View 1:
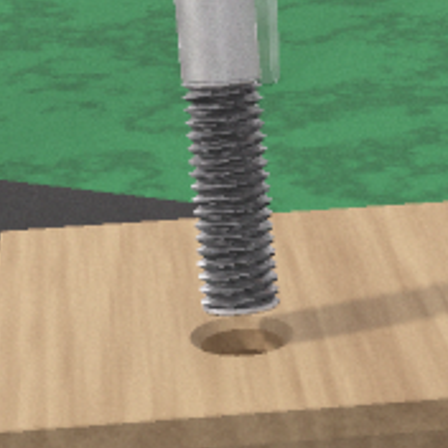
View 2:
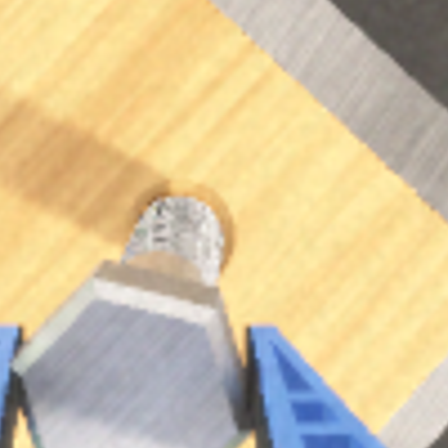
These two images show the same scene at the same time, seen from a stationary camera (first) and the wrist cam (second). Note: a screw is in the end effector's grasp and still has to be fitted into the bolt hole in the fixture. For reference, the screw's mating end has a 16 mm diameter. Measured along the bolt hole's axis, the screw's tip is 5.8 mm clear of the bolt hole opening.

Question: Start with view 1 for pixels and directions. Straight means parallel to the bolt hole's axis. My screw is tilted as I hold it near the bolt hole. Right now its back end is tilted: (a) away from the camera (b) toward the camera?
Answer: a
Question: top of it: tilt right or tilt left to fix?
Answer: right
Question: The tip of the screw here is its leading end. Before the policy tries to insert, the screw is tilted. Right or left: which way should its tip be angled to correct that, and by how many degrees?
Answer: Left, 2 degrees
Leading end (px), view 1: [241, 308]
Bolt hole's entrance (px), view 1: [242, 335]
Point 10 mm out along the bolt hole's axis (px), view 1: [240, 288]
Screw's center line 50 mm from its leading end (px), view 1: [219, 58]
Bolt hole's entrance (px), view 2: [179, 235]
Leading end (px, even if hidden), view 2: [179, 237]
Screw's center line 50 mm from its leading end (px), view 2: [156, 311]
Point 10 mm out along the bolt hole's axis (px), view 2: [181, 238]
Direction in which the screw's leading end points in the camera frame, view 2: [0.10, -0.03, 0.99]
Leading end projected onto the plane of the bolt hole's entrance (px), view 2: [178, 235]
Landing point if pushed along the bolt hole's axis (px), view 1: [242, 335]
